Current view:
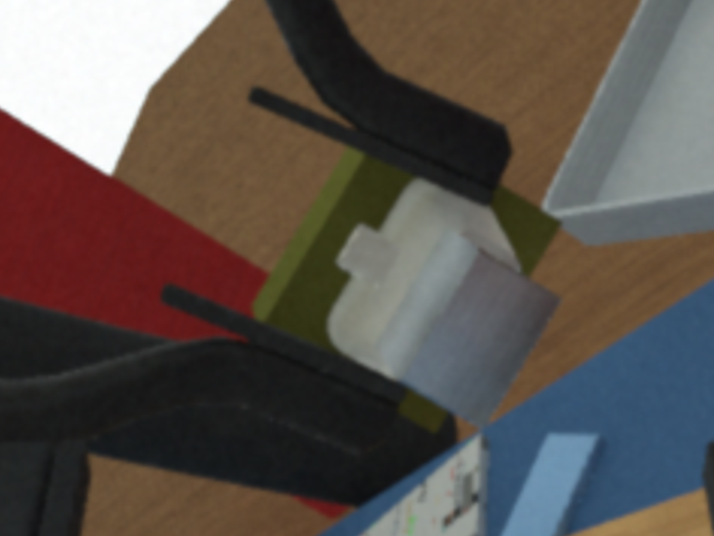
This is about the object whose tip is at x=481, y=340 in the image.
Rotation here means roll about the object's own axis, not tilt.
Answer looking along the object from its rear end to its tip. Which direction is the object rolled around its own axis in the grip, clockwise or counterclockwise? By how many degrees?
Counterclockwise, 7°
